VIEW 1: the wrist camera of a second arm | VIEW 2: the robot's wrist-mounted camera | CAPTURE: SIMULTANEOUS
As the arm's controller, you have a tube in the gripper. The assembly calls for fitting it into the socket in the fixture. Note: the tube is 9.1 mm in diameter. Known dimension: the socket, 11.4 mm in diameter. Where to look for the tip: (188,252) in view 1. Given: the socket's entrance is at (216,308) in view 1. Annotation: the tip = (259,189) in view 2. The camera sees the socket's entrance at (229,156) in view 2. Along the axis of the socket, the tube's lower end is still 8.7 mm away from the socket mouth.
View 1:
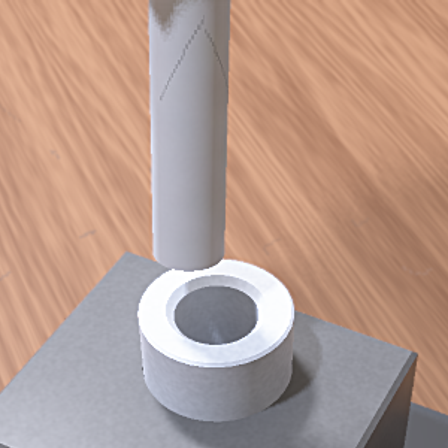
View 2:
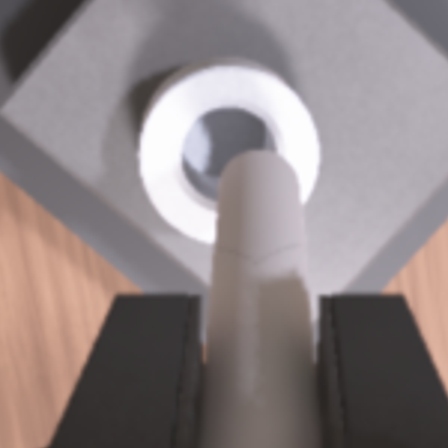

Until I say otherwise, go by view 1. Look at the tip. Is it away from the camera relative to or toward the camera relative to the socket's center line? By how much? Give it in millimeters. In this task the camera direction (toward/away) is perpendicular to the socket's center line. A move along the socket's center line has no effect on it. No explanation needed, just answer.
Away, 1.5 mm

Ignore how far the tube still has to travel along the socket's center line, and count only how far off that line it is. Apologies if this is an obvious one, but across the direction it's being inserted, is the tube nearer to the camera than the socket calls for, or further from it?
further

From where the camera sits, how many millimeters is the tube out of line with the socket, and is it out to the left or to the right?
3.3 mm, to the left

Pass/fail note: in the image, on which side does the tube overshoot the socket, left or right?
Left

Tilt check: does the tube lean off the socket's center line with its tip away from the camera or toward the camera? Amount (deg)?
Toward, 9°
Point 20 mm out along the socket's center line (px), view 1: (213,188)
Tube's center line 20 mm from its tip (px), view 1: (189,107)
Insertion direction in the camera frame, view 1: [0.01, 0.69, 0.72]
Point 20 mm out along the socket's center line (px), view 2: (239,190)
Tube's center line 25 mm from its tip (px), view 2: (259,279)
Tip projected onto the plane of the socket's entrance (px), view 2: (254,175)
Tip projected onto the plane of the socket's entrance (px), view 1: (191,301)

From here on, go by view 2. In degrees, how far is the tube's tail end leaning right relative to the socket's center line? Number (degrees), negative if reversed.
-4

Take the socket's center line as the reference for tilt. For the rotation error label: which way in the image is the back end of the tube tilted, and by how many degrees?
Left, 4°
